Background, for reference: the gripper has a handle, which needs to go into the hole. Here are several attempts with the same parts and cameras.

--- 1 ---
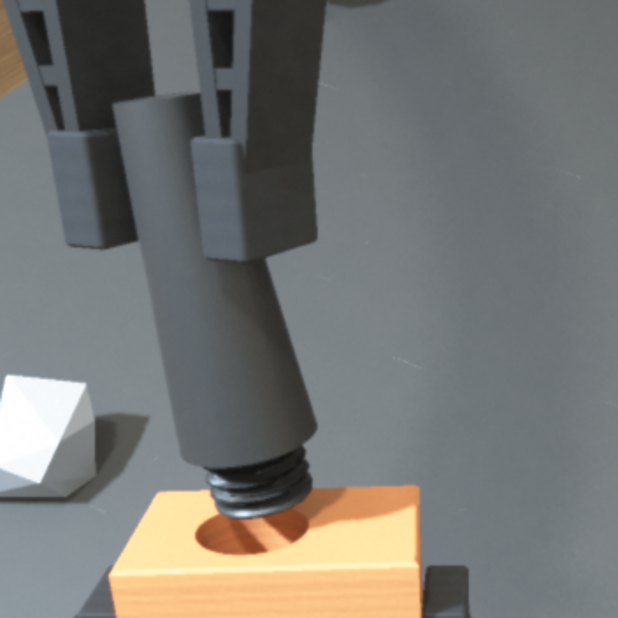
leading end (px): [264, 497]

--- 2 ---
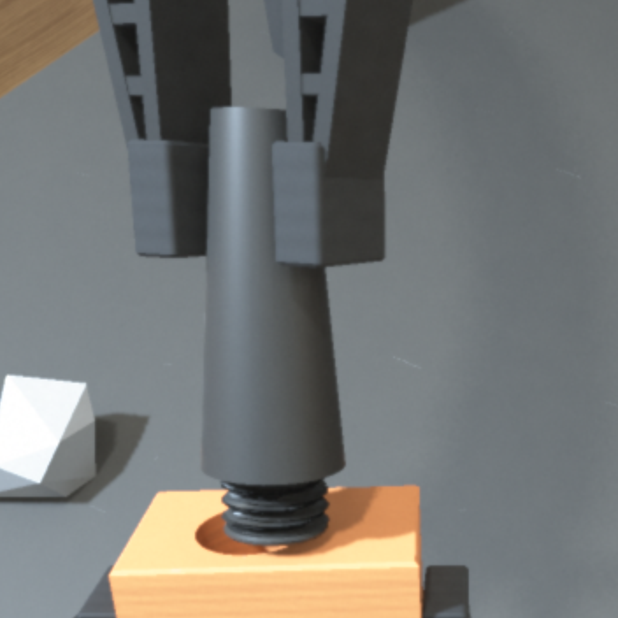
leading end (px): [276, 529]

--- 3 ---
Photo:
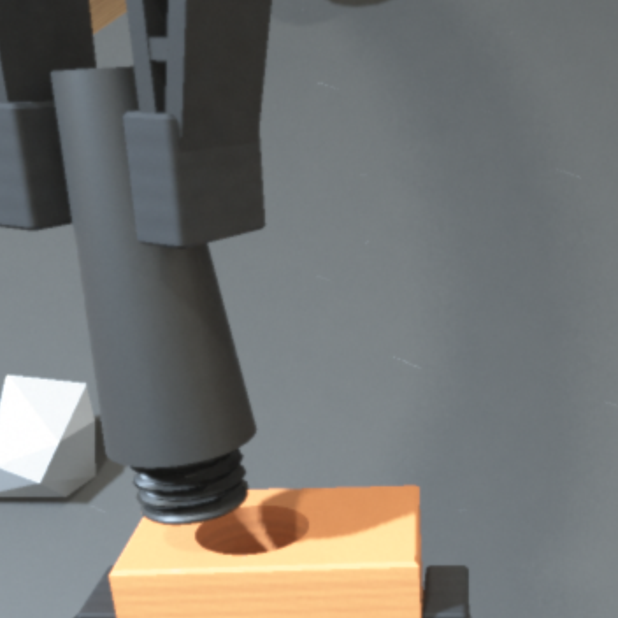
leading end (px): [195, 503]

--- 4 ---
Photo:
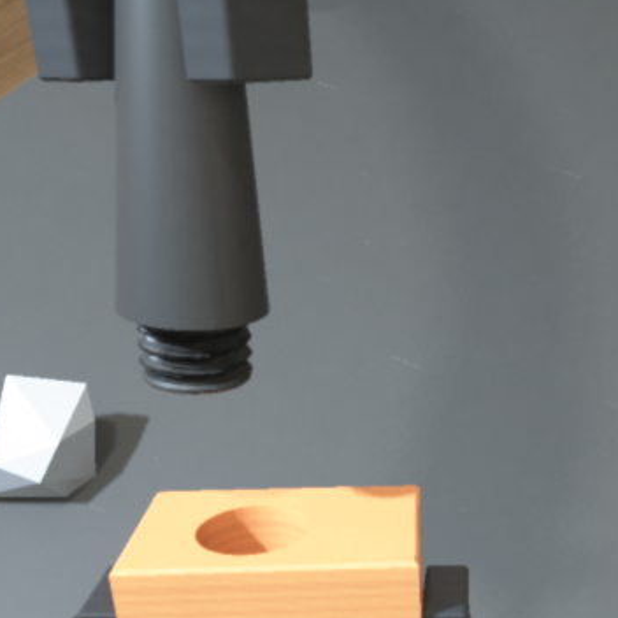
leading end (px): [197, 376]

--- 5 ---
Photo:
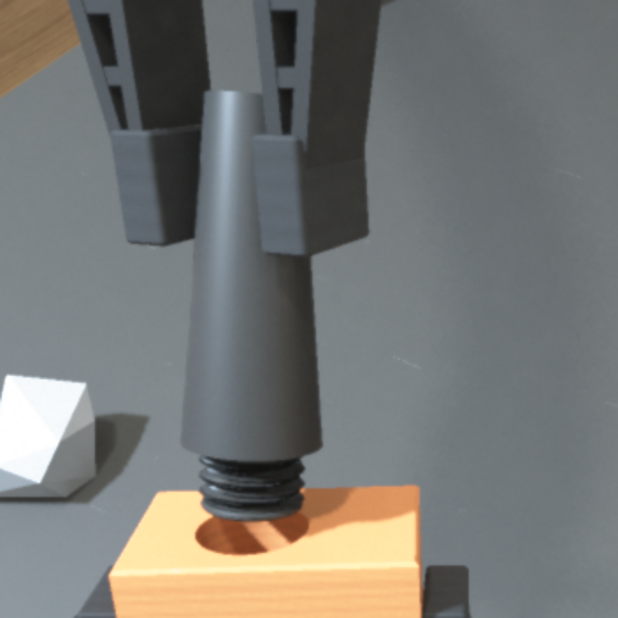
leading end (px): [252, 506]

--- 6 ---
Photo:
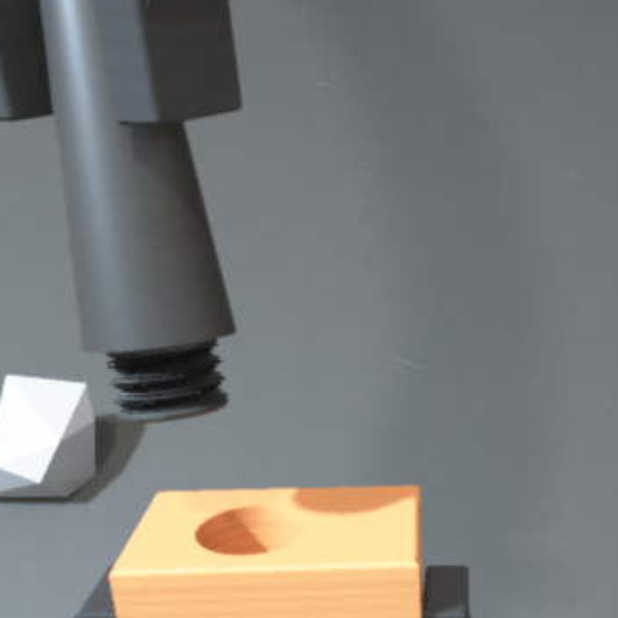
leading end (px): [174, 411]

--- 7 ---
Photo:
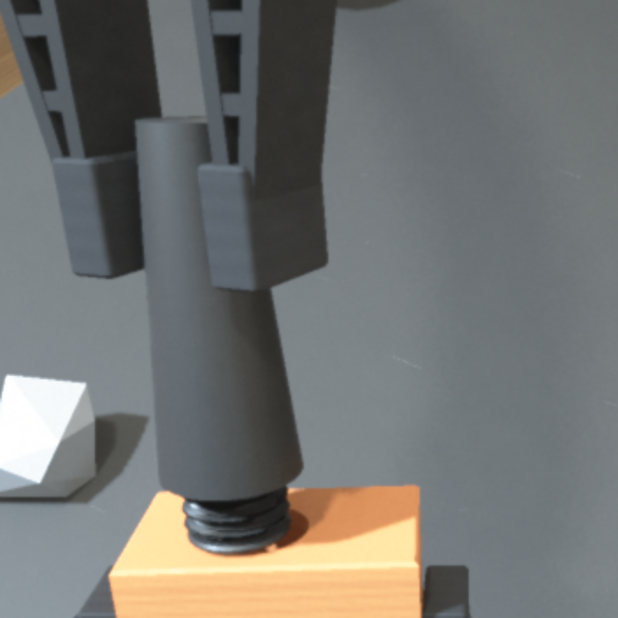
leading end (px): [239, 532]

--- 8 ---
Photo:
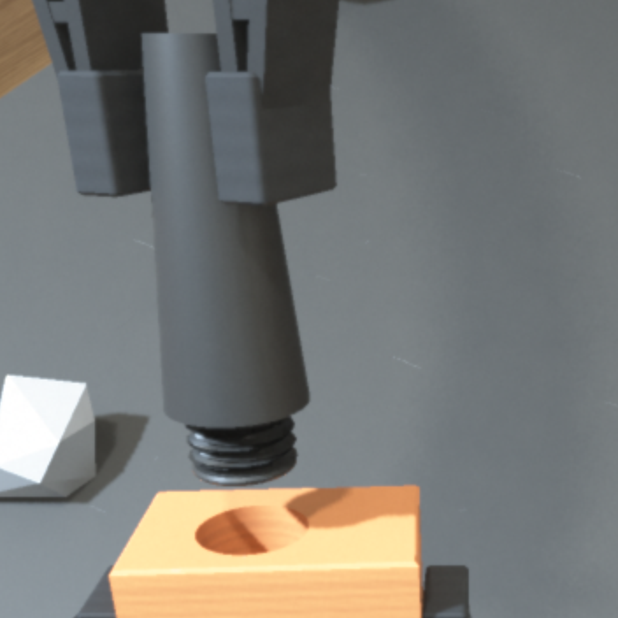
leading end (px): [245, 466]
